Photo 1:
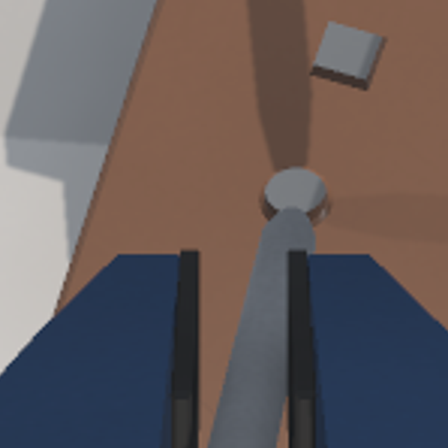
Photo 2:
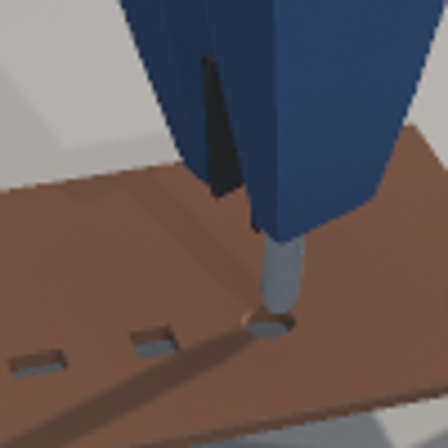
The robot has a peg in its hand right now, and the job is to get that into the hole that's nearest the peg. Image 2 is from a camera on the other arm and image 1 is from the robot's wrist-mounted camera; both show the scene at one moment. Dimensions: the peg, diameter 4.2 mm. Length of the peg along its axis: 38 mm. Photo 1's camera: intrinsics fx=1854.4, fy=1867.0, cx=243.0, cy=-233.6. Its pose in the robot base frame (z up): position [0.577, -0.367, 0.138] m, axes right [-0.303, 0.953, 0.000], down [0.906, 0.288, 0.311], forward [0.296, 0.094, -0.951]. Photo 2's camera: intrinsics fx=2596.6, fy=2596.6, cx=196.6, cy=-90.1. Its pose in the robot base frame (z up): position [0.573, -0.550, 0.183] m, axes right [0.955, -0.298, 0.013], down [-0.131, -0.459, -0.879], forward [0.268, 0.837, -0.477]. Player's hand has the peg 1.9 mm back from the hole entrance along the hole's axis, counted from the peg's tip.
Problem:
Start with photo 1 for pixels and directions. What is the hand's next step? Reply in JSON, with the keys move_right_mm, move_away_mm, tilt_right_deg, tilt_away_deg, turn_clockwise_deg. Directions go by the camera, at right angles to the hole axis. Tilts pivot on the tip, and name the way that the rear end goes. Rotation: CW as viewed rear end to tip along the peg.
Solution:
{"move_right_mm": 0.4, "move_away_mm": -0.9, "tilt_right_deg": 8, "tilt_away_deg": 3, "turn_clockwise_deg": 0}
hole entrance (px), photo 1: [295, 199]
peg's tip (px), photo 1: [292, 223]
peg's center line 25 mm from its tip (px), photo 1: [248, 419]
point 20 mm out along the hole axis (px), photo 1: [303, 357]
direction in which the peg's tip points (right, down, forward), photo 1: [0.14, -0.27, 0.95]
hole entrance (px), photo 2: [269, 321]
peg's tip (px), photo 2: [278, 305]
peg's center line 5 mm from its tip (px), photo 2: [281, 271]
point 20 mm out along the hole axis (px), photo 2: [274, 166]
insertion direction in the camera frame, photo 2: [-0.01, 0.88, 0.48]
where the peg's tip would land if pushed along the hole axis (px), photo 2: [277, 319]
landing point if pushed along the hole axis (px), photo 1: [291, 209]
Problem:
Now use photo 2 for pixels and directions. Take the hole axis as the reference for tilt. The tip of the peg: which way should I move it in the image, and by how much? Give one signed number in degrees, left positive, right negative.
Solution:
-3°
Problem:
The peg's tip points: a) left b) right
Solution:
a
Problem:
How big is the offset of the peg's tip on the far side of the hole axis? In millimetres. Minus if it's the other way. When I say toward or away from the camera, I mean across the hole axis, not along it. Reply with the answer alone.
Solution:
0
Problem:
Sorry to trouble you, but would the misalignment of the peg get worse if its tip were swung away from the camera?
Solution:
Yes
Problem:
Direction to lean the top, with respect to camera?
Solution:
Away from the camera.
